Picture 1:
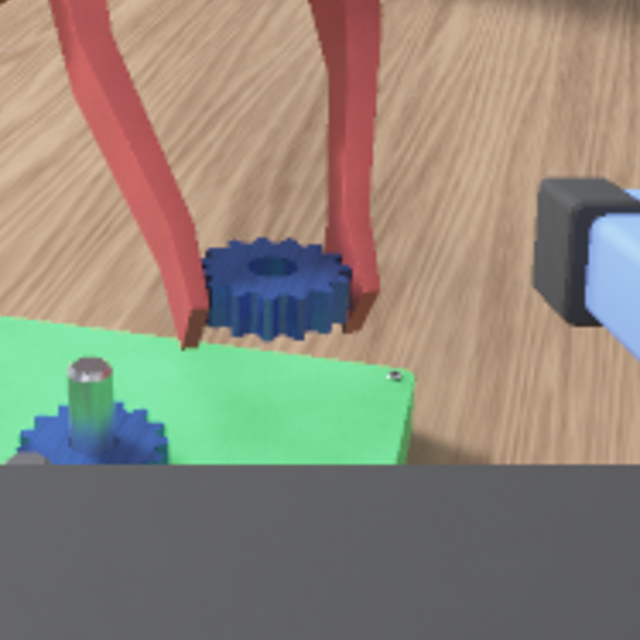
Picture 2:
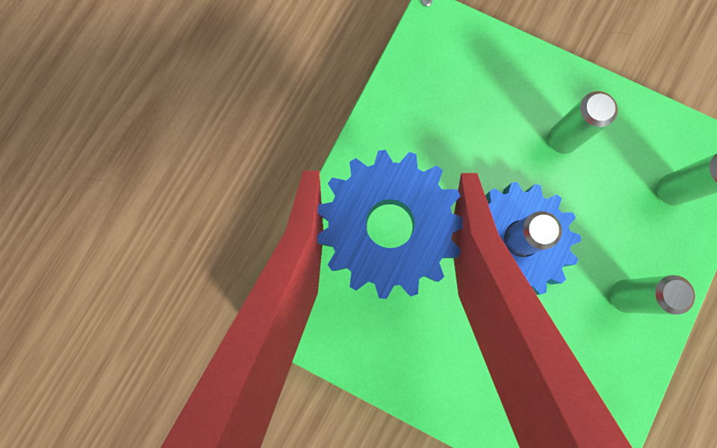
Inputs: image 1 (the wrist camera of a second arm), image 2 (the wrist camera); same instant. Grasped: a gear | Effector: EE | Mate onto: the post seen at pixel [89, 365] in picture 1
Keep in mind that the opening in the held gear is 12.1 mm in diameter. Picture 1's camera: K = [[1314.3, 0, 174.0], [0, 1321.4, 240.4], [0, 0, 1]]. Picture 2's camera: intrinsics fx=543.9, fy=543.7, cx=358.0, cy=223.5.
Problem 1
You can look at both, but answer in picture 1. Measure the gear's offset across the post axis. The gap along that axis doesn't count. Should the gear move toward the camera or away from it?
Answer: toward
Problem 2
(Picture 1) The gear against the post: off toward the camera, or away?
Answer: away
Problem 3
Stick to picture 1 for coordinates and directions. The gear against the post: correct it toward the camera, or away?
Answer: toward the camera
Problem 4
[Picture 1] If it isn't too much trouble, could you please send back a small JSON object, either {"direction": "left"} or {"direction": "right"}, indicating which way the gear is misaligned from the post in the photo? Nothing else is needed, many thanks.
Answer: {"direction": "right"}
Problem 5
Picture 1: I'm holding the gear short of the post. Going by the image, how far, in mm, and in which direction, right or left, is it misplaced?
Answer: 43.4 mm, right
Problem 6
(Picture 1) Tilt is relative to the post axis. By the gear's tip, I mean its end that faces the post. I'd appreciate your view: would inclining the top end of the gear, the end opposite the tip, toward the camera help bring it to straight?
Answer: Yes
